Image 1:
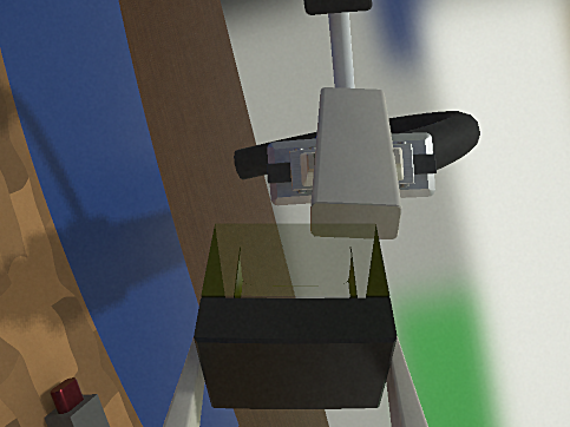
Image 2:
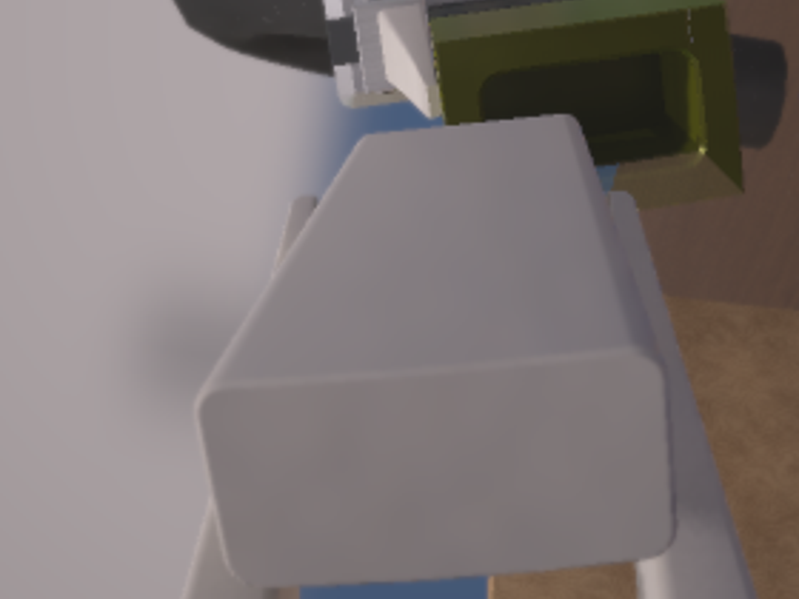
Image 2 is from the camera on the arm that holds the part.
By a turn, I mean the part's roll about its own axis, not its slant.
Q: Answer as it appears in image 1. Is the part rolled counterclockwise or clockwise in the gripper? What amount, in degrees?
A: clockwise, 6°

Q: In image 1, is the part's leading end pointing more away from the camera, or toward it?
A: toward

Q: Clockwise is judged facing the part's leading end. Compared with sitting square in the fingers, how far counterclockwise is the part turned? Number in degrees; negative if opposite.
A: -6

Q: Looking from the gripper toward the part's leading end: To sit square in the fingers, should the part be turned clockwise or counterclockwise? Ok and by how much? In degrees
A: clockwise, 6°
